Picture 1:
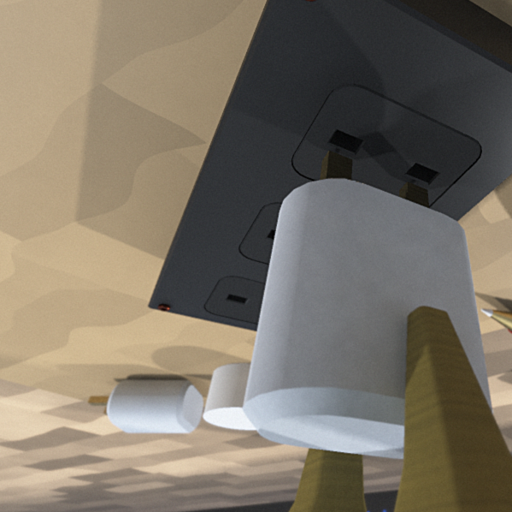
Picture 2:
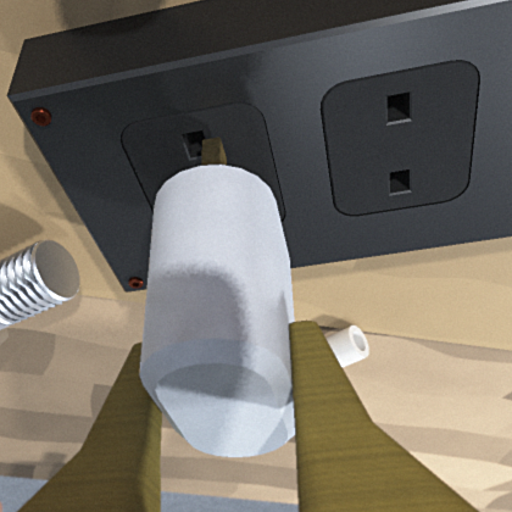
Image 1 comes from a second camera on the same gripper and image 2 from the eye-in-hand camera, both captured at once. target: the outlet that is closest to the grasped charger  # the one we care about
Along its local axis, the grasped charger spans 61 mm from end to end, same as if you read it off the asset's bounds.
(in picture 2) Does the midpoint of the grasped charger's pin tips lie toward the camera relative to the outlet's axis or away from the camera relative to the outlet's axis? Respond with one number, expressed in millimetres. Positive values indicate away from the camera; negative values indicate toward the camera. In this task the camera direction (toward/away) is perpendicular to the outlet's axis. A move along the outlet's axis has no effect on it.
-1.0
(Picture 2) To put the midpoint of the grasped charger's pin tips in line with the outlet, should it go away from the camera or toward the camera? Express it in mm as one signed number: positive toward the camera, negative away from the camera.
-1.0
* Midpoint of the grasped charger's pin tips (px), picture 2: (225, 183)
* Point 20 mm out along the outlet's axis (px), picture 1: (386, 222)
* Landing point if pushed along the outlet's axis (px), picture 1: (376, 169)
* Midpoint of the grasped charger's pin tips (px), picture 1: (376, 174)
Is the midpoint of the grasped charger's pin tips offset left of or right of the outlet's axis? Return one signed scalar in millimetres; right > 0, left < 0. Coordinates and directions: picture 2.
4.2
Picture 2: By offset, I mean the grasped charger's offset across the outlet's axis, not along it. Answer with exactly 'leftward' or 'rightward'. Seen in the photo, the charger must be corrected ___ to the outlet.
leftward
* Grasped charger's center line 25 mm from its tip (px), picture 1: (376, 257)
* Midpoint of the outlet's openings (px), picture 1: (385, 158)
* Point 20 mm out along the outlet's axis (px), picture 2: (207, 243)
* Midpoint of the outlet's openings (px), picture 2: (208, 180)
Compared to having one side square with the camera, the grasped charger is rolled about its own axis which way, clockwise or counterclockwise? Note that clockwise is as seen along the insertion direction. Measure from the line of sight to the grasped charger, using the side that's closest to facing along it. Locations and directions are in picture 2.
Counterclockwise
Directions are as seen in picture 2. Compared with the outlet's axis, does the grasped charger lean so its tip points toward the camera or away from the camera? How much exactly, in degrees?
0°
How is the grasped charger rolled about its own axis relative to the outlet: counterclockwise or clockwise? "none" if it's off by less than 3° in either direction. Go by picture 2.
none
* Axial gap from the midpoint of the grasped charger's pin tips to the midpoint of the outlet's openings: 1.8 mm
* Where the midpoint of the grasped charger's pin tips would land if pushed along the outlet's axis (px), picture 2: (225, 178)
